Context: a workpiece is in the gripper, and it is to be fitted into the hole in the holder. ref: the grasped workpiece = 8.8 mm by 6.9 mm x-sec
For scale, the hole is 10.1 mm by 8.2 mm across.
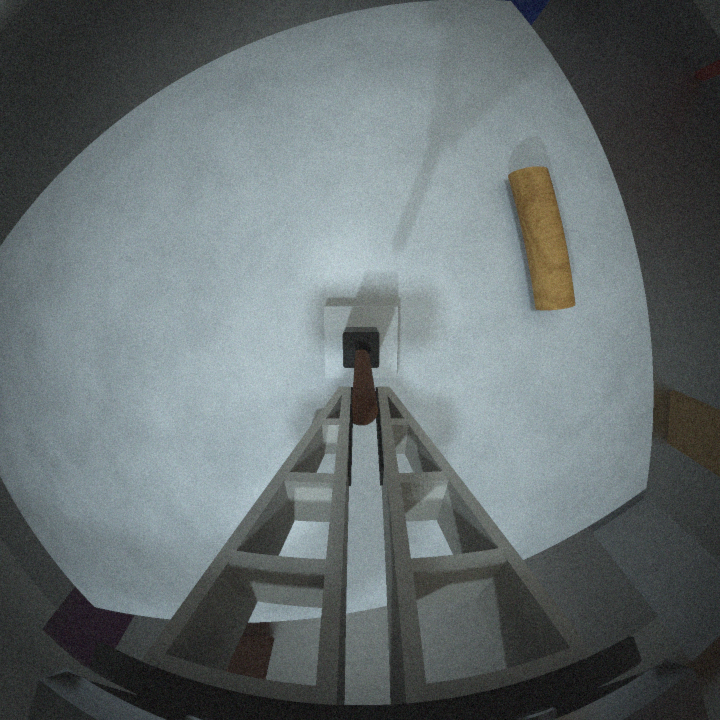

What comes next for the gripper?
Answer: It's lined up and straight, so push it straight in.

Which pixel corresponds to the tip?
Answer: (360, 358)

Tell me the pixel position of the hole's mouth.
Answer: (361, 350)

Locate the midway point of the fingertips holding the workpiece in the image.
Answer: (364, 395)

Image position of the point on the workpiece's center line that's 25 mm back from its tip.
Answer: (360, 370)

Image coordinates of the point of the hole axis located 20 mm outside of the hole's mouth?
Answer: (361, 357)

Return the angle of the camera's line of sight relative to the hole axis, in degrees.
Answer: 11

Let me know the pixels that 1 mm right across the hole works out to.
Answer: 1.9

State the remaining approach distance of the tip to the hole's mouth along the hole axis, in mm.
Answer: Hard to tell when looking along the axis: about 9 to 27 mm. A look from the side would help.

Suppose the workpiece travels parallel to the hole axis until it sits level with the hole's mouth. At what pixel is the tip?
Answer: (360, 350)
